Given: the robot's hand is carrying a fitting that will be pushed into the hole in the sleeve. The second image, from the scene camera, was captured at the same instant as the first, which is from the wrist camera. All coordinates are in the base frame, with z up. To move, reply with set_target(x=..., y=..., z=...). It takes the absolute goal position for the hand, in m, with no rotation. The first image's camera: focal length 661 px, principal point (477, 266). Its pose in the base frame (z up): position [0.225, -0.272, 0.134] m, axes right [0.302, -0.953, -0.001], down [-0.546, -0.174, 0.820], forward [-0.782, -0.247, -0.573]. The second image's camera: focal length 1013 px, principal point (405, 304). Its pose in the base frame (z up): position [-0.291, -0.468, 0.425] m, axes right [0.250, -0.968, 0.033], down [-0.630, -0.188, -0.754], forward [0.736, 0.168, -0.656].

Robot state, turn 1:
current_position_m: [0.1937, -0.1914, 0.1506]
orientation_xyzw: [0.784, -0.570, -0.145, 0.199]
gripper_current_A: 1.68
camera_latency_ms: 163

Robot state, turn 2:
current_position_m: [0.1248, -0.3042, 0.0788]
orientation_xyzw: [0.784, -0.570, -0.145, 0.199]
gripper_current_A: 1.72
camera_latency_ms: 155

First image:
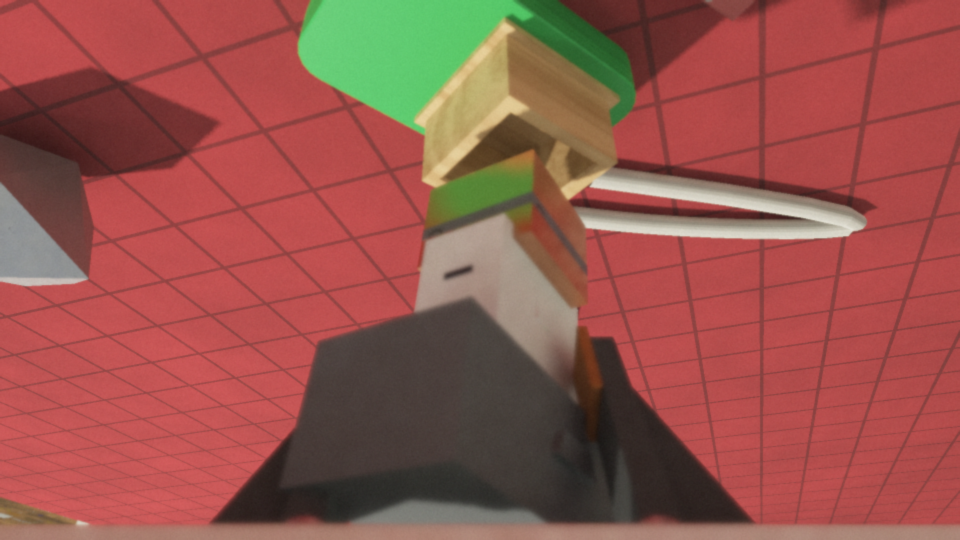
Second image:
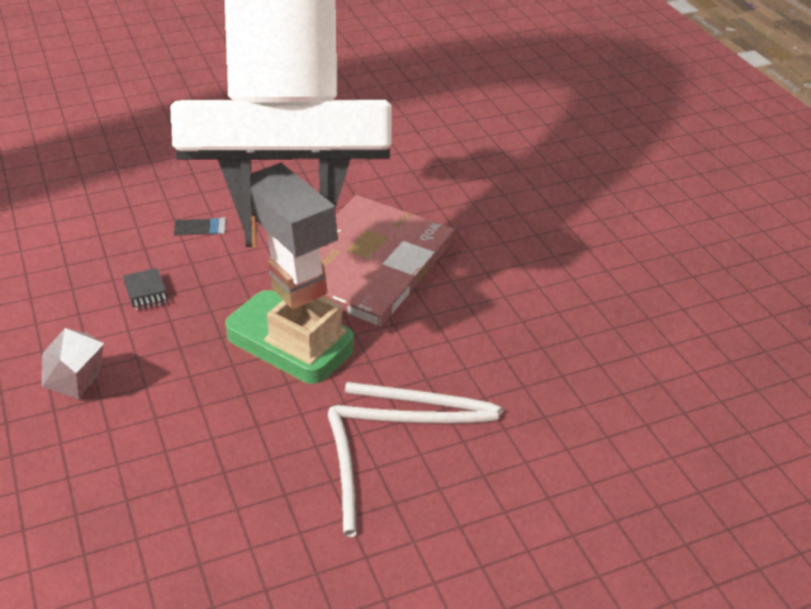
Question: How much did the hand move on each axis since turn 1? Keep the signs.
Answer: [-0.0689, -0.1128, -0.0718]
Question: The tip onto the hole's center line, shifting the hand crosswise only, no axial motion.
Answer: set_target(x=0.1233, y=-0.3071, z=0.0788)
